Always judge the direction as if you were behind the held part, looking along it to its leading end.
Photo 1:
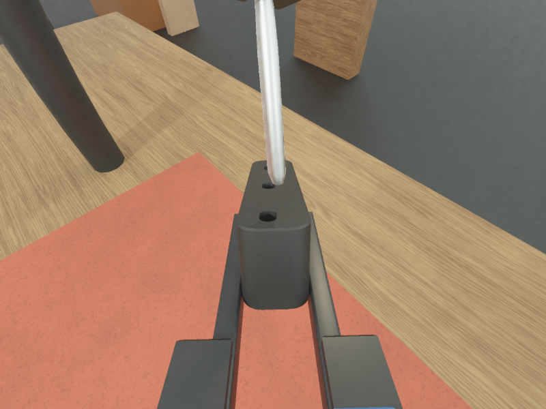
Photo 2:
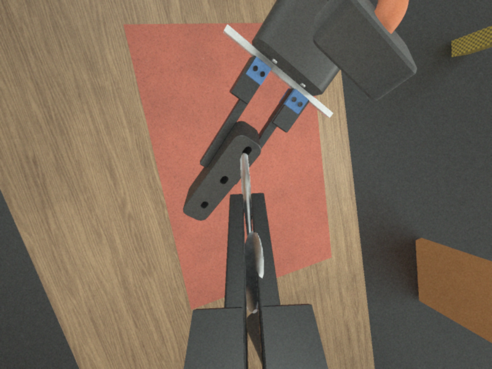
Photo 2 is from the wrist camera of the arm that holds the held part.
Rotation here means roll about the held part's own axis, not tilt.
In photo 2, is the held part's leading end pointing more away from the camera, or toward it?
Away
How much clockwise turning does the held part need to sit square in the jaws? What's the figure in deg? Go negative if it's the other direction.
-20.0
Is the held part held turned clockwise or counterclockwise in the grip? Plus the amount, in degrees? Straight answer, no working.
Clockwise, 20.0°
